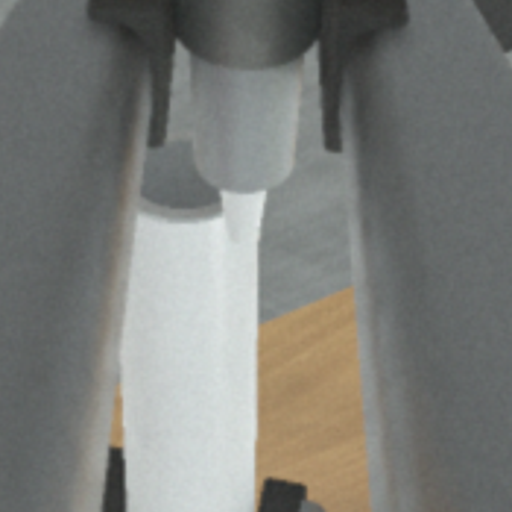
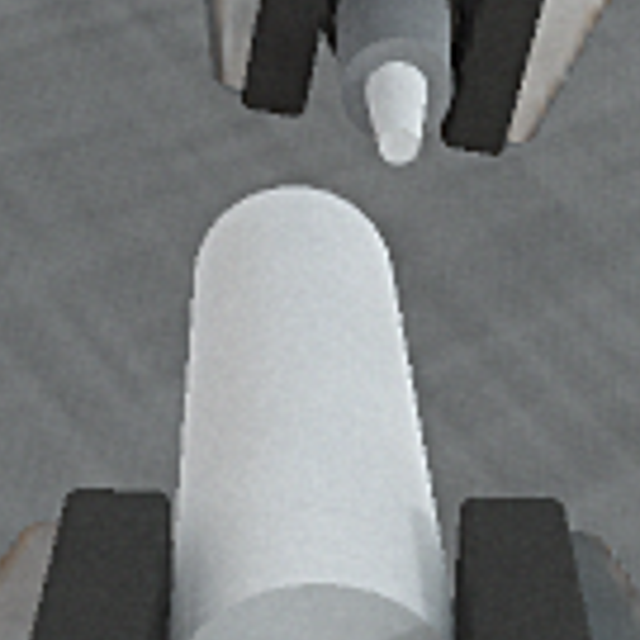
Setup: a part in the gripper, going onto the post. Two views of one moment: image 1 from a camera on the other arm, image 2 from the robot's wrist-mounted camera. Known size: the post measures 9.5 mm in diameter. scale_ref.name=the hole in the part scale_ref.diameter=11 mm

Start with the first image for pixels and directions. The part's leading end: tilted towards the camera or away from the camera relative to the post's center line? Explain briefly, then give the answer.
Leading end at [185, 173]
30 mm back along its center line: [189, 399]
If it were straight, that would be at [188, 364]
The difference has a component of 36.6 px towards the camera
At about 8.03 px/mm, that's 36.6 / 8.03 = 4.6 mm
Its tail end leans asin(4.6 / 30) = 9° that way, so its leading end points away from the camera
So: Away
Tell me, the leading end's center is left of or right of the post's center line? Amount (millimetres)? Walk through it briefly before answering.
Leading end at [185, 173], post at [242, 232]
Gap along the axis ≈ 3.6 mm
Pushed straight on, it lands at [185, 146]
Its miss has a component of 57.2 px left
Scale that way ≈ 10.68 px/mm
Offset = 57.2 / 10.68 = 5.4 mm
So: 5.4 mm left
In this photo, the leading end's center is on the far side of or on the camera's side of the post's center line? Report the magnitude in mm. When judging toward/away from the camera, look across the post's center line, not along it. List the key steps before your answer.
The first image: leading end at [185, 173], post at [242, 232]
The second image: leading end at [293, 280], post at [399, 145]
Let g be the gap along the axis, d the offset away from the first image's camera, and s the offset to the right in the first image
s ≈ -5.4 mm
In the first image it looks -5.5 mm out along the axis: 0.66 g - 0.75 d - 0.03 s = -5.5
In the second image it looks 9.3 mm out along the axis: 0.43 g + 0.86 d + 0.27 s = 9.3
Solving: g = 3.6 mm, d = 10.7 mm
So: 10.7 mm to the far side
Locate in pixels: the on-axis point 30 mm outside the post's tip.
[237, 433]
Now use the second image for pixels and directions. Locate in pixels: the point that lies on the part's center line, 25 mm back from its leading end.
[300, 425]
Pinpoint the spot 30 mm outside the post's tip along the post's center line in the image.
[410, 364]
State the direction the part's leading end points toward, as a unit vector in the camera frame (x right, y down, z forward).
[-0.04, -0.46, 0.89]
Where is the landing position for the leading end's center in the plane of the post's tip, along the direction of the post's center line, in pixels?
[294, 256]
